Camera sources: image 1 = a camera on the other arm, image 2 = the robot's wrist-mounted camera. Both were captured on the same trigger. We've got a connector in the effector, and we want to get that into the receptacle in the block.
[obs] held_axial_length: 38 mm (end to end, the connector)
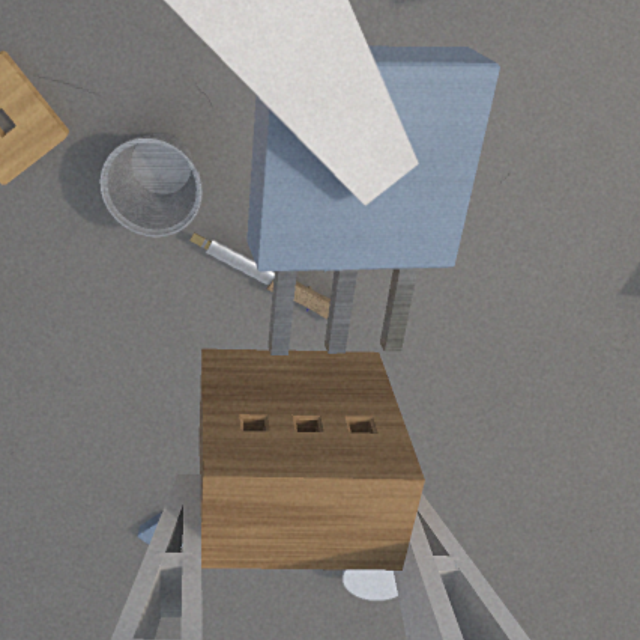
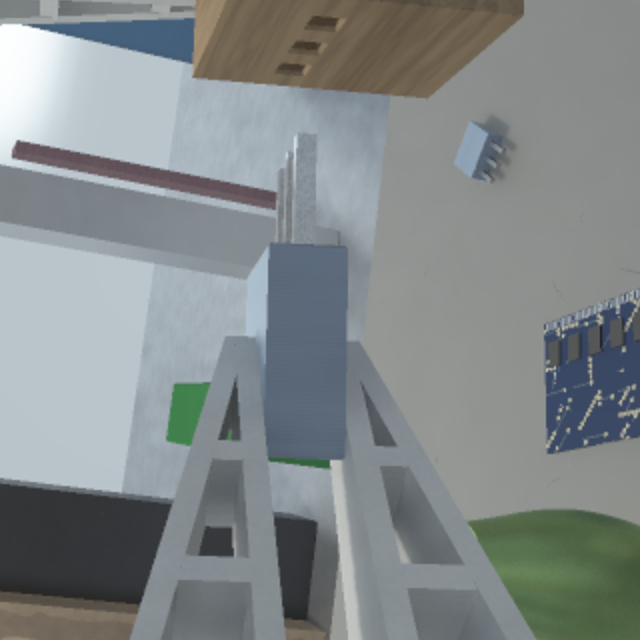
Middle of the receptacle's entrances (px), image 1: [307, 423]
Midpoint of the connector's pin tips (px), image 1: [334, 349]
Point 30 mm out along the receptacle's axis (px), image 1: [332, 232]
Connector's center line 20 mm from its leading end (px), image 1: [354, 209]
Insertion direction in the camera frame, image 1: [-0.03, 0.80, 0.59]
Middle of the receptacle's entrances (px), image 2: [307, 48]
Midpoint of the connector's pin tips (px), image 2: [295, 154]
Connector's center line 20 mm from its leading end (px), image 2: [291, 311]
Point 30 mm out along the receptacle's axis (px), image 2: [302, 282]
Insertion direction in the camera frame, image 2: [0.04, -0.98, 0.17]
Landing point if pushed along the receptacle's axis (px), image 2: [298, 54]
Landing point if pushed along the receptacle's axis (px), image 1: [323, 426]
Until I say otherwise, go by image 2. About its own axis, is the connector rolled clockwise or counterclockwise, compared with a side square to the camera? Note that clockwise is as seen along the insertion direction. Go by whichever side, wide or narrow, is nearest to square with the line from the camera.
Clockwise
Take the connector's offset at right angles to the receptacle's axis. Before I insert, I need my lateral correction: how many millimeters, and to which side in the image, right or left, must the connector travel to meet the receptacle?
1.2 mm, right
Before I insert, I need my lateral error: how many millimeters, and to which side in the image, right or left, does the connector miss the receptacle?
1.2 mm, left
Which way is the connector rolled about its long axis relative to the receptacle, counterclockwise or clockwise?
Counterclockwise
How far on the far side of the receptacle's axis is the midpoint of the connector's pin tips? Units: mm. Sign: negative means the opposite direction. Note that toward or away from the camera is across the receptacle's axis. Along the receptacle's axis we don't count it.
2.0
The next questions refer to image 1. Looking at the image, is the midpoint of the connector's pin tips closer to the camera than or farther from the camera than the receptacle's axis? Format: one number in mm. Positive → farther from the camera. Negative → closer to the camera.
-0.2
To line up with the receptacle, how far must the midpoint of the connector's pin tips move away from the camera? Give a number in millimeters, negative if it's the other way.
0.2
